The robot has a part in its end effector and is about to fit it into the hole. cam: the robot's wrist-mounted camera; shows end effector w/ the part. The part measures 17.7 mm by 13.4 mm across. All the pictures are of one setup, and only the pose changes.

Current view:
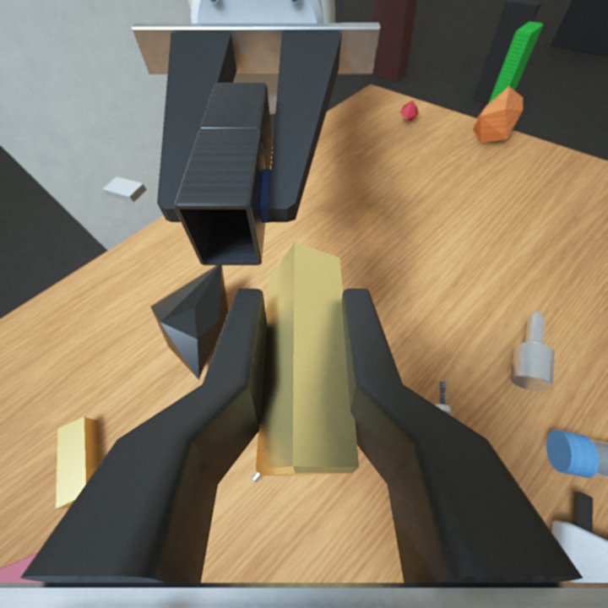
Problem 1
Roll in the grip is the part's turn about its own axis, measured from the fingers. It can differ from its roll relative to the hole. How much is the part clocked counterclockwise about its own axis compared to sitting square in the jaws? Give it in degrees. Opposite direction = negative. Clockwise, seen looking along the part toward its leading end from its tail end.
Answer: -28
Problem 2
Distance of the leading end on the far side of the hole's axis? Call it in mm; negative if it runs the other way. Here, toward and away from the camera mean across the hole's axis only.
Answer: 6.7
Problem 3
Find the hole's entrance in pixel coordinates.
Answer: (222, 239)
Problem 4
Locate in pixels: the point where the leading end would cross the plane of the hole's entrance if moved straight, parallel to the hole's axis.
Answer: (302, 264)

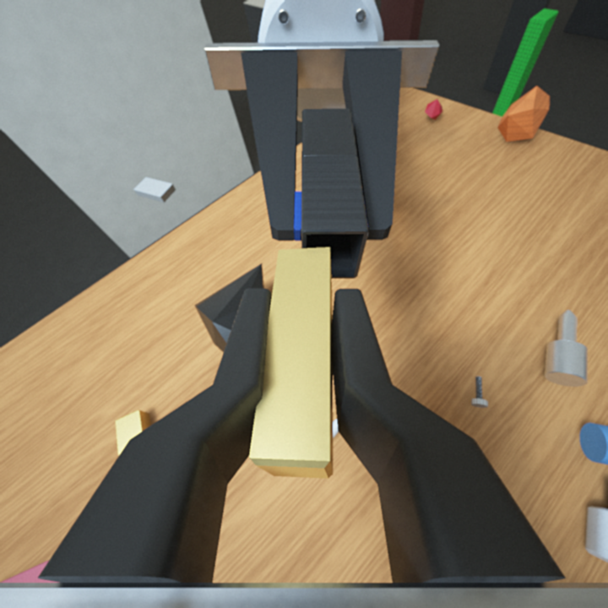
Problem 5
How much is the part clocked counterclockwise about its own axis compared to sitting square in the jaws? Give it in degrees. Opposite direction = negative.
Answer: 6
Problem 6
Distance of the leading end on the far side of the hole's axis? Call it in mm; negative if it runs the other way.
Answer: 0.6
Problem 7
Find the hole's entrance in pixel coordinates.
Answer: (332, 257)
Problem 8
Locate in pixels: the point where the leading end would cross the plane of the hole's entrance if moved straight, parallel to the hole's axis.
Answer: (307, 260)

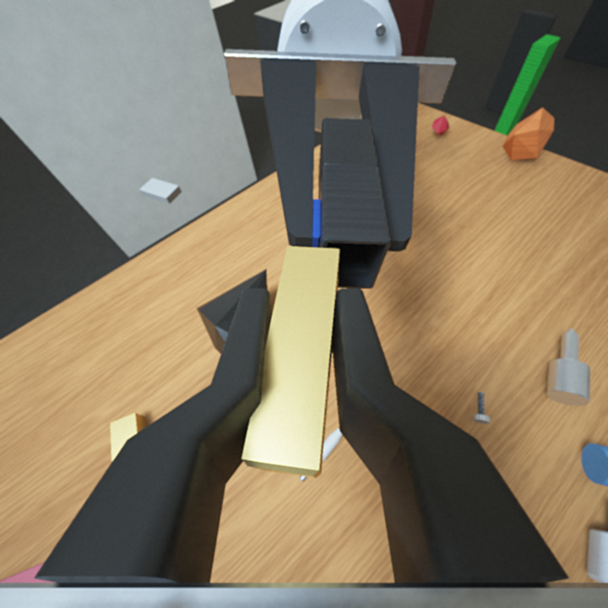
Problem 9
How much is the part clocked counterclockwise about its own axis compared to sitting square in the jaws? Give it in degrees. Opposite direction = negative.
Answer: 4
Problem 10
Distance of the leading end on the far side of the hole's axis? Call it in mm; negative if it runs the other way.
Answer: -1.8
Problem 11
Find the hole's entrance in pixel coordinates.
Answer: (350, 267)
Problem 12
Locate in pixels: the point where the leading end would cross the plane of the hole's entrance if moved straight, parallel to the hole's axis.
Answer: (314, 264)

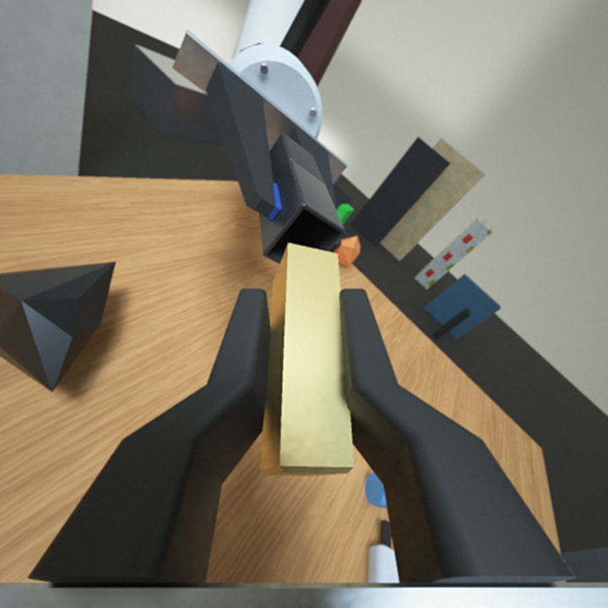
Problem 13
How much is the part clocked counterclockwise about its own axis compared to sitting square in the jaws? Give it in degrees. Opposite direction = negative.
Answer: -18
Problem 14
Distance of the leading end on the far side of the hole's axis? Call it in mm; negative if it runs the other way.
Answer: -2.0
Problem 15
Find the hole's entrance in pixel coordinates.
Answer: (303, 243)
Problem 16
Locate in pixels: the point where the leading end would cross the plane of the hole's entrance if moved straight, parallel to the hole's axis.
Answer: (297, 240)

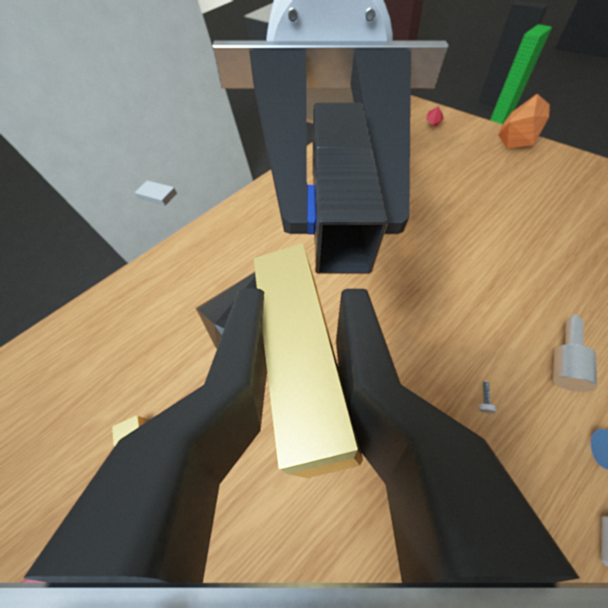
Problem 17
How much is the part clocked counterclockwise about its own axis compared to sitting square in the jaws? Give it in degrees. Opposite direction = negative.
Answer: 13
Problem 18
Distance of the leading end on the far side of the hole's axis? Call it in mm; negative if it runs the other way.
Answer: 3.6
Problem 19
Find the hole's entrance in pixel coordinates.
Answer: (347, 250)
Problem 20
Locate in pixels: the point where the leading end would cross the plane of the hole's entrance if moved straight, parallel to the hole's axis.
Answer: (287, 261)

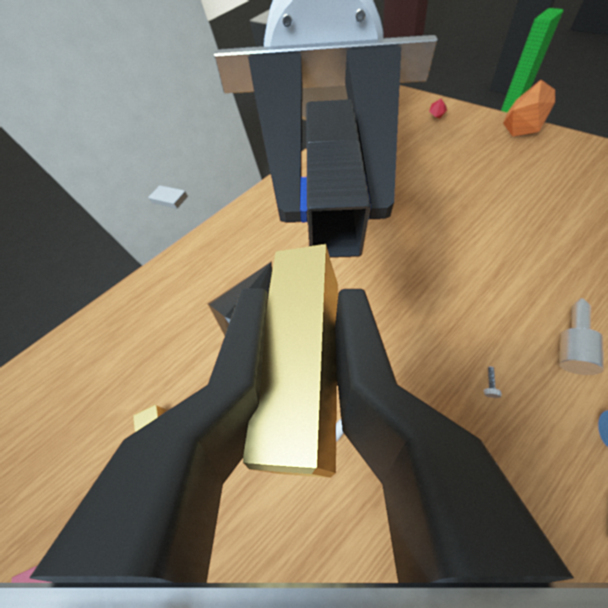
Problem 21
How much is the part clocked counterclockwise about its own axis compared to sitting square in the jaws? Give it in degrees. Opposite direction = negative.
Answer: 16
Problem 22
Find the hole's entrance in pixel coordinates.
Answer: (337, 235)
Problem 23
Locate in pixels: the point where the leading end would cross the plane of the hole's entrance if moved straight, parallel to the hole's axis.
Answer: (308, 235)

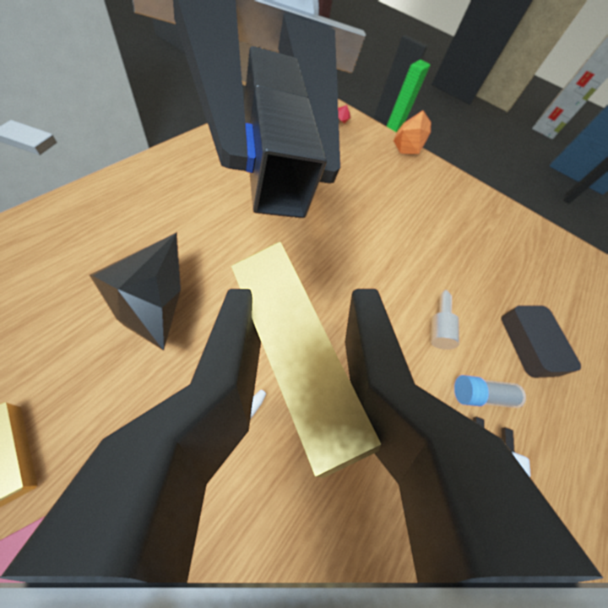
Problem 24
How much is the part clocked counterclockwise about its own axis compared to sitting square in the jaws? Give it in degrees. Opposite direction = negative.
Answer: 11
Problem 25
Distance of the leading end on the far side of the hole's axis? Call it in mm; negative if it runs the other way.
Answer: 6.9
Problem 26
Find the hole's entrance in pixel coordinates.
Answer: (287, 189)
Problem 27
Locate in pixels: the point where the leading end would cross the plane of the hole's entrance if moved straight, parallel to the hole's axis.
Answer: (259, 210)

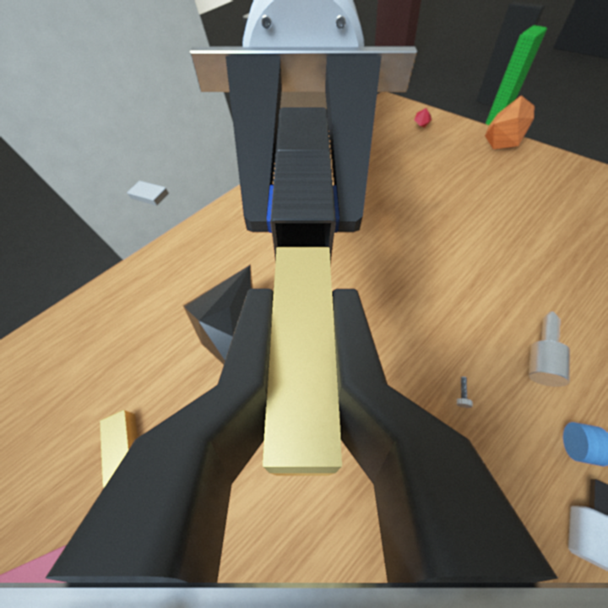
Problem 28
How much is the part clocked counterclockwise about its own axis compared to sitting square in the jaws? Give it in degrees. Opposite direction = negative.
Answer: 0
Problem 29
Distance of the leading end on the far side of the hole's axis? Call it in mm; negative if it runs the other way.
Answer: 0.0
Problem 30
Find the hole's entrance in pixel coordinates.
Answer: (303, 247)
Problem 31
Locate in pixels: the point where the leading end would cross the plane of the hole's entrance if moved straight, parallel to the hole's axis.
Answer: (303, 247)
